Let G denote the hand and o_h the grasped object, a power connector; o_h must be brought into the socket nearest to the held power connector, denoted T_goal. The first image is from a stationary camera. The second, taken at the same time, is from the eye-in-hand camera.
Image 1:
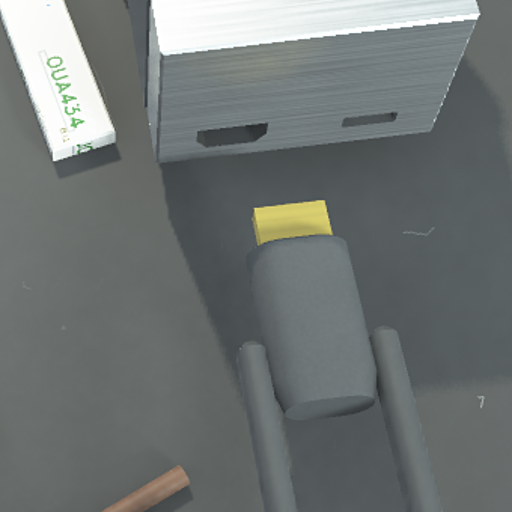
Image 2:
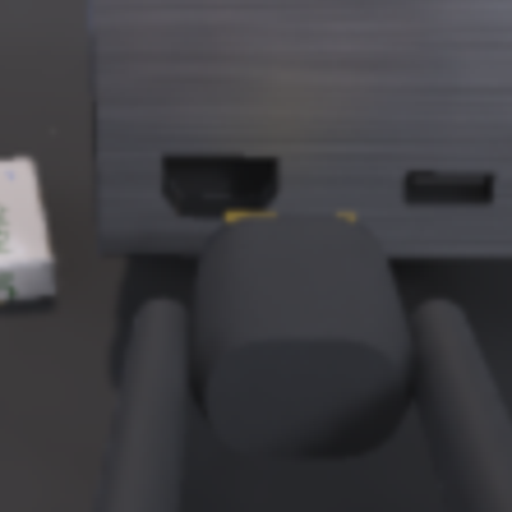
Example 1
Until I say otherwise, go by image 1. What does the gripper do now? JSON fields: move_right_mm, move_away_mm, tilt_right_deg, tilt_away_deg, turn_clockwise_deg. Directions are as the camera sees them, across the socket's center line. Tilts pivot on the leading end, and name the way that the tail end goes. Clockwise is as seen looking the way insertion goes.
{"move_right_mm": -8.7, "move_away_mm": -2.0, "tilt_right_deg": -1, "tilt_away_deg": 4, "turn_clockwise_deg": 0}
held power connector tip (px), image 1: (287, 212)
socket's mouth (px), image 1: (231, 135)
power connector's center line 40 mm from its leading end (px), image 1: (324, 384)
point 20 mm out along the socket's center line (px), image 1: (246, 216)
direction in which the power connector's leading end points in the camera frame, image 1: [-0.09, -0.84, 0.53]
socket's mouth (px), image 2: (219, 187)
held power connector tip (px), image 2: (290, 245)
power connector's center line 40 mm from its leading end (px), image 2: (303, 377)
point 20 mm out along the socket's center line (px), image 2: (216, 241)
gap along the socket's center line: 20 mm
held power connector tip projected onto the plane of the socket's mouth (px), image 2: (285, 191)
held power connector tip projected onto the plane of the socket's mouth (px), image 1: (270, 132)
